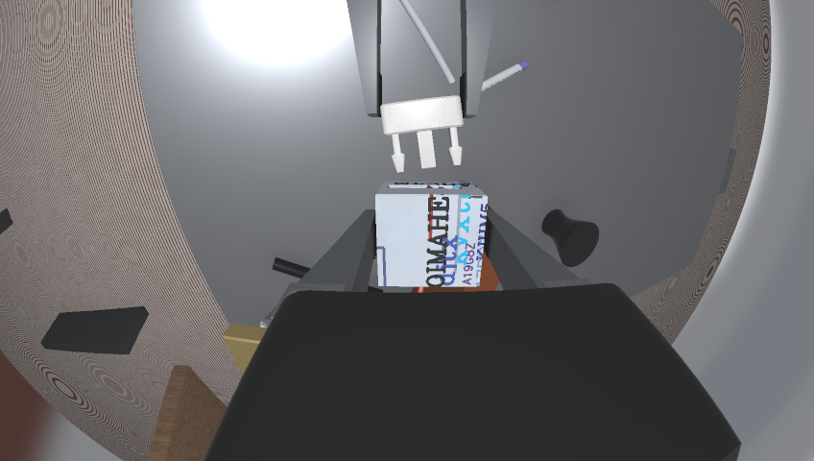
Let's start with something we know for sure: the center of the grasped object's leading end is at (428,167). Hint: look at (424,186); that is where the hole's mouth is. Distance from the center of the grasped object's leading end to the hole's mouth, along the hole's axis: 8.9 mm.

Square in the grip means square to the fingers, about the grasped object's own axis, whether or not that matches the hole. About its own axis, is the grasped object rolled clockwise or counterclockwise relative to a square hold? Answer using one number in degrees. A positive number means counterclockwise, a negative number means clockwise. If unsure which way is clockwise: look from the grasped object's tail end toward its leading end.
0

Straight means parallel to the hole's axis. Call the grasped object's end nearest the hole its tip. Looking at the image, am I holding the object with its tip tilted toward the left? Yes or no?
No

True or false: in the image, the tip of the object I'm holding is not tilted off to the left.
True

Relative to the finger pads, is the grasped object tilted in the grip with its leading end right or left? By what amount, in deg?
right, 8°
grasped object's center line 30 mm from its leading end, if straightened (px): (429,110)
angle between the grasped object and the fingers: 8°

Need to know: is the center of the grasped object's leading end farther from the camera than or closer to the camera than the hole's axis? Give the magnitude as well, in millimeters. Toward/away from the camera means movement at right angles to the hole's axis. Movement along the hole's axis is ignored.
Can't tell exactly from this view: probably between 1.0 mm farther and 12.0 mm farther. I'd look again from closer, or from another side.
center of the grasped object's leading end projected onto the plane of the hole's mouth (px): (428,183)

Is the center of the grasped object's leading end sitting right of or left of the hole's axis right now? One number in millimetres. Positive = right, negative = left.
+1.9
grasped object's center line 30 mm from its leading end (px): (421,111)
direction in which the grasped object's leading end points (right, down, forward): [0.14, 0.94, 0.33]
